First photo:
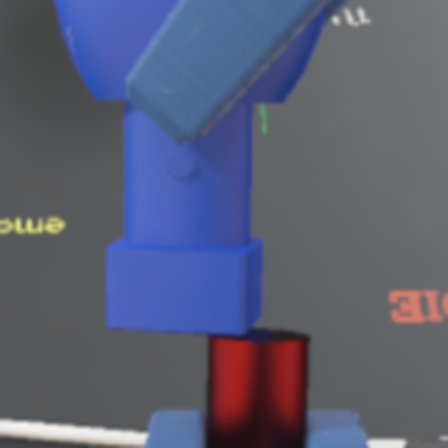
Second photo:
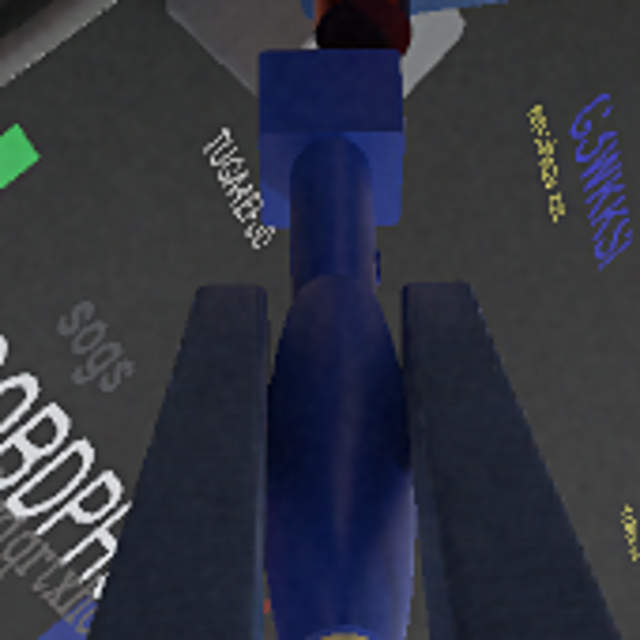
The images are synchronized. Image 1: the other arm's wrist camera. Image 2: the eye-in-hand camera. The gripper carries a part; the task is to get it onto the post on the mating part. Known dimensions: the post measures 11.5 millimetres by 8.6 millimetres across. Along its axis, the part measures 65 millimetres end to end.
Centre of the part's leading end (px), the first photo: (186, 323)
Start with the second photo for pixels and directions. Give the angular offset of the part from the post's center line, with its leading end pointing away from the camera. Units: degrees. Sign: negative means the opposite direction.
0
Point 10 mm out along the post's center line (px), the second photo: (366, 130)
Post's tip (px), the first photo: (258, 335)
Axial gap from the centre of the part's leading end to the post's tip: 0.4 mm
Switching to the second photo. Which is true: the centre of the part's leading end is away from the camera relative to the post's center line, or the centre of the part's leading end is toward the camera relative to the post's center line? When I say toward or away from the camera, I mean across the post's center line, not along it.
Away
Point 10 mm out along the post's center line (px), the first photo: (260, 245)
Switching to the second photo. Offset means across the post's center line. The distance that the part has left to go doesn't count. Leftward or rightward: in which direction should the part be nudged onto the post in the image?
Rightward
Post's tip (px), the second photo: (363, 36)
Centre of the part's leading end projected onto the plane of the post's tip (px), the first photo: (186, 326)
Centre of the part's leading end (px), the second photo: (329, 97)
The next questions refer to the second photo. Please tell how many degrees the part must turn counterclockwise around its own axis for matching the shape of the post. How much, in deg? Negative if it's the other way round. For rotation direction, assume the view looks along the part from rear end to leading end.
2
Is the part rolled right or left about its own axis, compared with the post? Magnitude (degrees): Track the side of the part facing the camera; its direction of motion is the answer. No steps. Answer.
2° right
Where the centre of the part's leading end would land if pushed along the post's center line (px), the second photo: (329, 94)
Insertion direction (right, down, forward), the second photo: [-0.03, -0.87, 0.49]
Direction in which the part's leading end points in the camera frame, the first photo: [-0.02, 0.97, 0.23]
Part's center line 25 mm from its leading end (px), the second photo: (334, 335)
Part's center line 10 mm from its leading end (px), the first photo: (187, 235)
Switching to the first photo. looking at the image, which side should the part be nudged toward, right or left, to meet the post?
right
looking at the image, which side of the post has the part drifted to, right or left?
left
